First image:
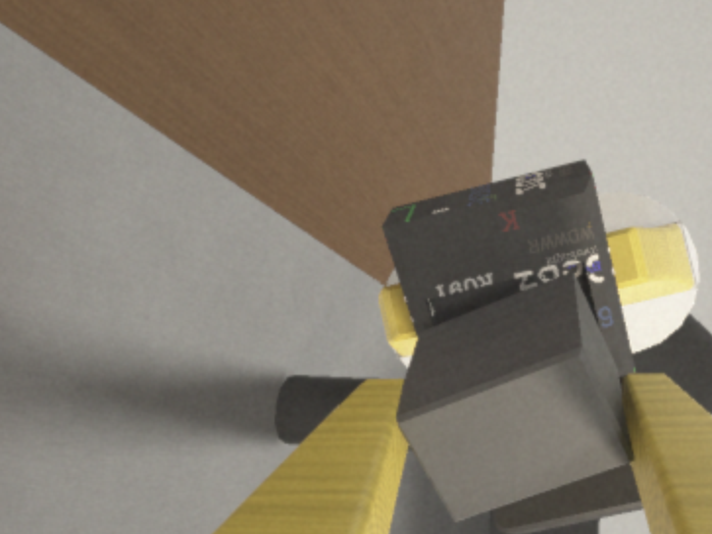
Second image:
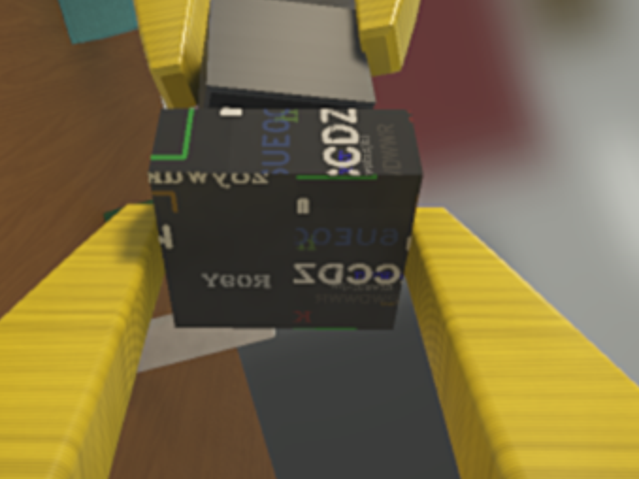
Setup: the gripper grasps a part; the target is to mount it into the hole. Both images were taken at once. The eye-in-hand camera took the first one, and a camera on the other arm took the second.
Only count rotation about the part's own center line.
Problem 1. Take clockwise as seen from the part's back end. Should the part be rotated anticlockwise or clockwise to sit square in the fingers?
clockwise
